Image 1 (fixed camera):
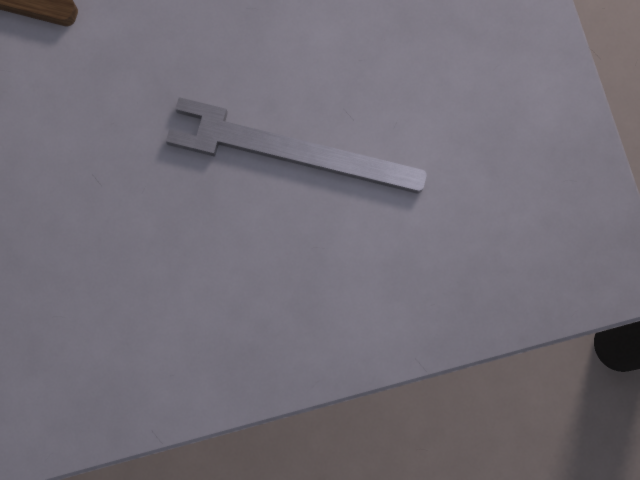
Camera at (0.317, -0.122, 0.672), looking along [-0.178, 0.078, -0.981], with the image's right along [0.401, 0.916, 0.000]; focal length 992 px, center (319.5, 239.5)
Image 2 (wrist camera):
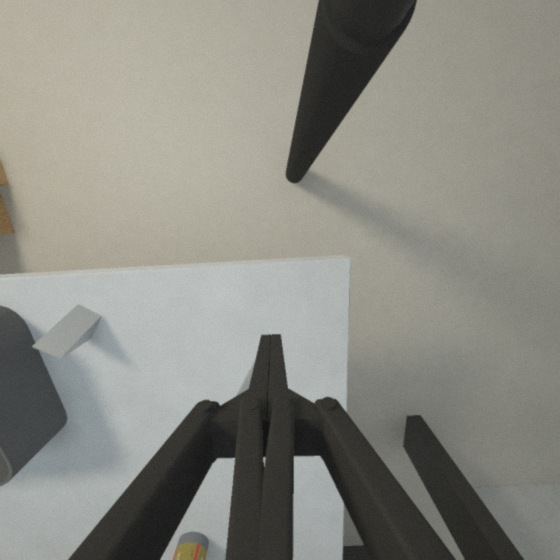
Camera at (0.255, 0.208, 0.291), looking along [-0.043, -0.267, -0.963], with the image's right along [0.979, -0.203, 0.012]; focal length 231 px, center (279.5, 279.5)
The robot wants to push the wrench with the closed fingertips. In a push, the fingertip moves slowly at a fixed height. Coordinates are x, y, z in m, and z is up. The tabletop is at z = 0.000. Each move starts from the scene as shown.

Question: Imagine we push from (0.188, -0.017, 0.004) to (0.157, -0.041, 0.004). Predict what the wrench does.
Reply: It slides along with almost no turn.

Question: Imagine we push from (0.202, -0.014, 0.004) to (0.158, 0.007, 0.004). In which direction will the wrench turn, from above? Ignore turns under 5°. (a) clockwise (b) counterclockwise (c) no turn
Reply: b

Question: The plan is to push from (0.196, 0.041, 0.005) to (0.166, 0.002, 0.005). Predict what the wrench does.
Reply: It slides along with almost no turn.

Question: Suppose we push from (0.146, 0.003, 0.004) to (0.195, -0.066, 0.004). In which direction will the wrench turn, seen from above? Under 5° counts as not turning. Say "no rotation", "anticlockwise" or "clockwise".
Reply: clockwise

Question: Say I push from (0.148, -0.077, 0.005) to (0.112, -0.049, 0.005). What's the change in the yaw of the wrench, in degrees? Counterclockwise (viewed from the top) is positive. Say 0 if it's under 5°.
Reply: 24

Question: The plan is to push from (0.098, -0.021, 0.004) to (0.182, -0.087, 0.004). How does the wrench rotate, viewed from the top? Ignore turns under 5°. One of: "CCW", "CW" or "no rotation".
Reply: CW

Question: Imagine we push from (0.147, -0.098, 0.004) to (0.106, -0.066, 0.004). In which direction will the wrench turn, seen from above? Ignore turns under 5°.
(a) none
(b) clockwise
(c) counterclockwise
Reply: b

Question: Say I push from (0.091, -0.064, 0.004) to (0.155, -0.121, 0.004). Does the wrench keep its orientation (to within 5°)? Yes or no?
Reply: No

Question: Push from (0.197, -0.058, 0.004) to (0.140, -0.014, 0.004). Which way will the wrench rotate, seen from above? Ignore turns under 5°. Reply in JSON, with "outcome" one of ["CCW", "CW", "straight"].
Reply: {"outcome": "CCW"}

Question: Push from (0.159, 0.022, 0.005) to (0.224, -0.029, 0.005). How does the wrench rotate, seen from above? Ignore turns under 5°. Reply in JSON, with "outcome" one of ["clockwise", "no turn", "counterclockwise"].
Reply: {"outcome": "clockwise"}

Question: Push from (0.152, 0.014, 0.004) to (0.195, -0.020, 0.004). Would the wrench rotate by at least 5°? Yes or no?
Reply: Yes

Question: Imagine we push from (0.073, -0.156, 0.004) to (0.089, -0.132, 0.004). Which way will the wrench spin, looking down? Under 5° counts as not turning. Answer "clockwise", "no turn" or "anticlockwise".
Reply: no turn

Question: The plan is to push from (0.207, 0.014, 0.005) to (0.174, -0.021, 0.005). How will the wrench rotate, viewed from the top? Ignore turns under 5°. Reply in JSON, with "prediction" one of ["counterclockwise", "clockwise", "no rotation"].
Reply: {"prediction": "no rotation"}
